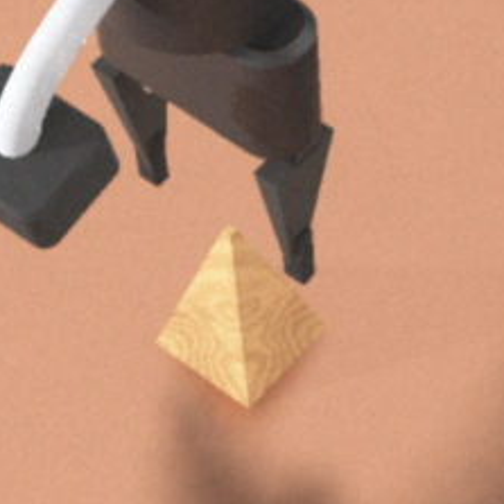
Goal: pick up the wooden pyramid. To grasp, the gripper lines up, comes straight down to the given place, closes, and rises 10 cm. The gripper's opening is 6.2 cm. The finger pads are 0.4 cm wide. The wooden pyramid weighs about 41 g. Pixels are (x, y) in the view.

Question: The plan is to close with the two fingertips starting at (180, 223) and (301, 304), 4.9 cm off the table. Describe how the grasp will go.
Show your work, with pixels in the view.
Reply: Way in: clear.
The fingers overlap it by 2.7 cm from their tips.
Width at the pads: 1.9 cm
Once gripped, the pads press on it about 15° from head-on.
Weight: about 41 g
Center of mass: (238, 307), 0.4 cm horizontally from the middle of where it's gripped
The pads can hold that.
Answer: It's held firmly, and lifts cleanly.
